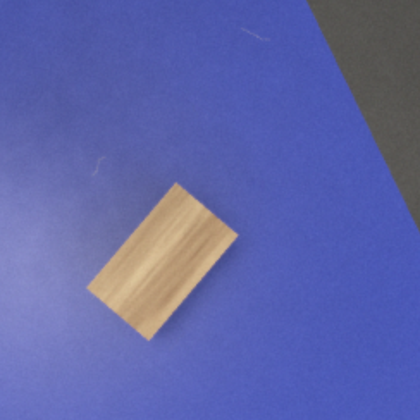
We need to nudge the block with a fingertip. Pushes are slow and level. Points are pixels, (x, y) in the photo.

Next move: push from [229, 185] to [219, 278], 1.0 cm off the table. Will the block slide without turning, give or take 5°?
No.
